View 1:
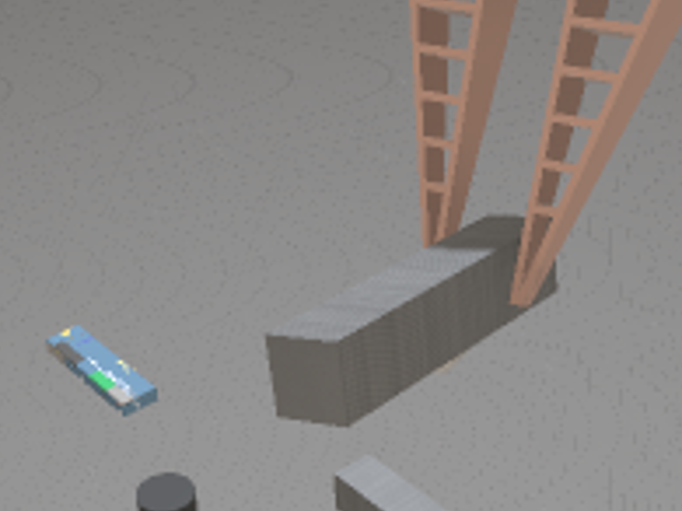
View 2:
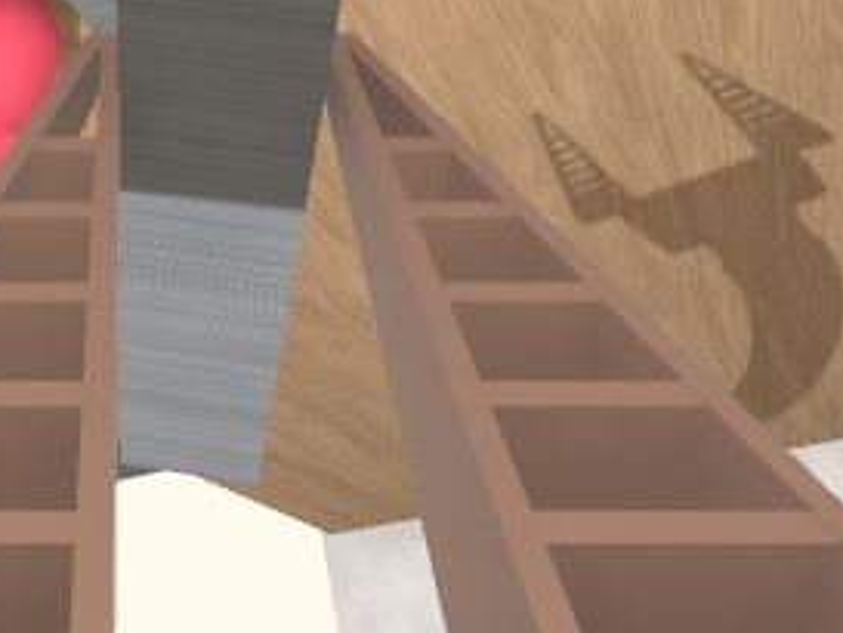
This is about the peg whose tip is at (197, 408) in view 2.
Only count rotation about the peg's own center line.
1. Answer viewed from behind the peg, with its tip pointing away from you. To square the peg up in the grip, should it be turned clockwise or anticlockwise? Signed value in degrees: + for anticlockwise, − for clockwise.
10
